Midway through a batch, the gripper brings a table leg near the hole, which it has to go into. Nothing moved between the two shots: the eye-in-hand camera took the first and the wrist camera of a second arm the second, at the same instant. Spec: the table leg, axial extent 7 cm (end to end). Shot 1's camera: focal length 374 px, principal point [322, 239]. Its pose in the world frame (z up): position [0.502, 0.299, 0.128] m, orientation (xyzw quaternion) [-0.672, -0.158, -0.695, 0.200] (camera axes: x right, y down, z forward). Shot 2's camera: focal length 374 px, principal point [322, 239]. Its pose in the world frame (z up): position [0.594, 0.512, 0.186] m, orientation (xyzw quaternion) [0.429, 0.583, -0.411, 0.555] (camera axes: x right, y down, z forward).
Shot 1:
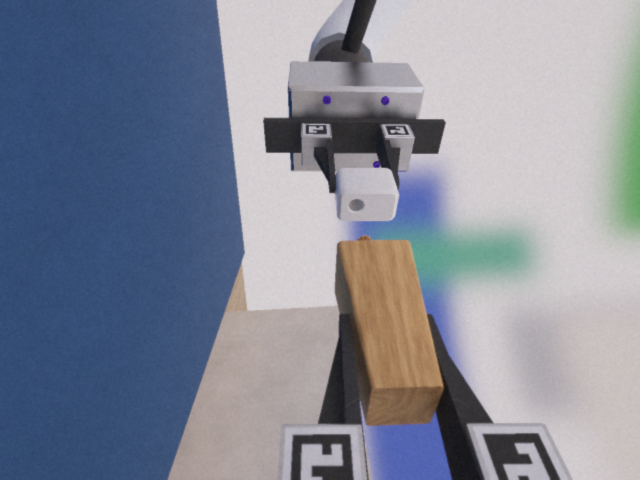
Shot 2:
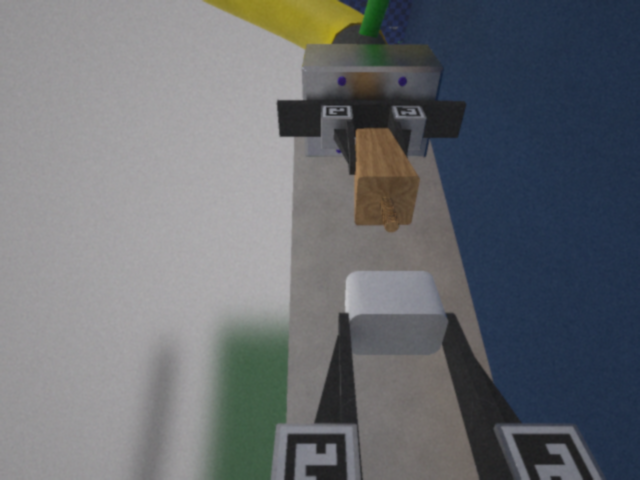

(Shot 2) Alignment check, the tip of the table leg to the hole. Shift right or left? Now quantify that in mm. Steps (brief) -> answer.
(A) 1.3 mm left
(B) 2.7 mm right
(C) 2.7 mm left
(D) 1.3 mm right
Leading end at [392, 227], hole at [403, 286]
Gap along the axis ≈ 29.3 mm
Pushed straight in, it lands at [405, 277]
Its miss has a component of 3.9 px right
Scale that way ≈ 3.03 px/mm
Offset = 3.9 / 3.03 = 1.3 mm
So: A

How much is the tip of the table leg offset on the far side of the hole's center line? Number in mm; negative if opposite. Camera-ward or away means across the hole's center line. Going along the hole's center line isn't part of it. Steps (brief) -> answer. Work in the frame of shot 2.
Shot 2: leading end at [392, 227], hole at [403, 286]
Shot 1: leading end at [364, 241], hole at [356, 205]
Let g be the gap along the axis, d the offset away from shot 2's camera, and s the offset to the right in shot 2
s ≈ 1.3 mm
In shot 2 it looks 23.5 mm out along the axis: 0.71 g - 0.71 d + 0.01 s = 23.5
In shot 1 it looks 14.4 mm out along the axis: 0.6 g + 0.69 d - 0.4 s = 14.4
Solving: g = 29.3 mm, d = -3.8 mm
So: -3.8

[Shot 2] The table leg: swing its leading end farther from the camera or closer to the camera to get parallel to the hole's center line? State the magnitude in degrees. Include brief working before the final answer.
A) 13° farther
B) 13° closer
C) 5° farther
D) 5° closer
Leading end at [392, 227]
50 mm back along its center line: [376, 163]
If it were straight, that would be at [377, 171]
The difference has a component of 8.2 px closer to the camera
At about 1.81 px/mm, that's 8.2 / 1.81 = 4.5 mm
Its rear end leans asin(4.5 / 50) = 5° that way, so its leading end points farther from the camera
So: D
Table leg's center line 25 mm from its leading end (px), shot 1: [374, 283]
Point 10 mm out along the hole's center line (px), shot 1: [358, 219]
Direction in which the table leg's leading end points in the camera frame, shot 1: [-0.05, -0.59, 0.80]
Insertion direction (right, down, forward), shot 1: [-0.03, -0.66, 0.75]
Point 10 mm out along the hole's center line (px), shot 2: [398, 267]
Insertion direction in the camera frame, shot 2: [0.00, 0.59, -0.81]
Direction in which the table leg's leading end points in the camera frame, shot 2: [0.02, 0.66, -0.75]
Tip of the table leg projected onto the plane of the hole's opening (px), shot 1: [356, 198]
